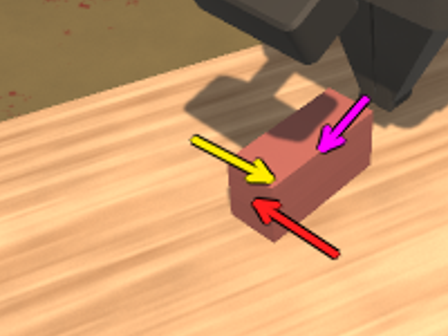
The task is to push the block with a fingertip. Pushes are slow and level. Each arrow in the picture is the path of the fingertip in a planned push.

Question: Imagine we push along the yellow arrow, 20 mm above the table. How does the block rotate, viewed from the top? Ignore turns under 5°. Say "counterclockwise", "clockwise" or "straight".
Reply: counterclockwise
